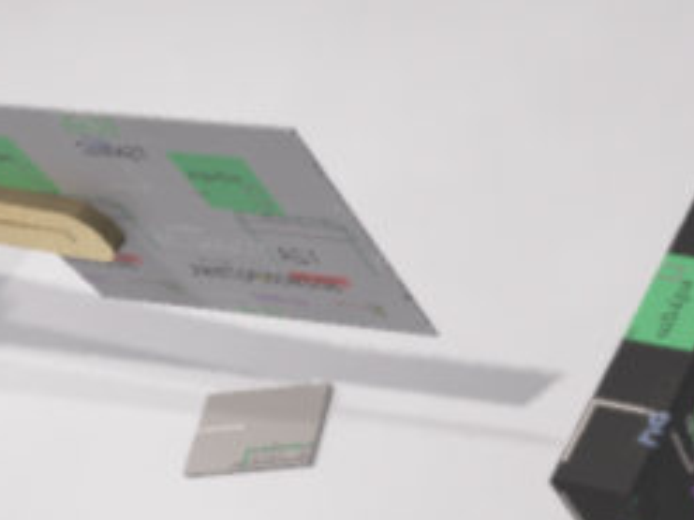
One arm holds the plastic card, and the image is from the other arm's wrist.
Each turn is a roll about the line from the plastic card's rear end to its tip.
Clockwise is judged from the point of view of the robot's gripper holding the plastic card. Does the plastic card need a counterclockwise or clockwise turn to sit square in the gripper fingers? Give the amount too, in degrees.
counterclockwise, 3°

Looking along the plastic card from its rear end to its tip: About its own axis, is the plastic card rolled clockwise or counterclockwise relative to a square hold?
clockwise

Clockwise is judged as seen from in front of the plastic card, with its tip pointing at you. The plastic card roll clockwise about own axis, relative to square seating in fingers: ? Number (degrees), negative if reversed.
-3
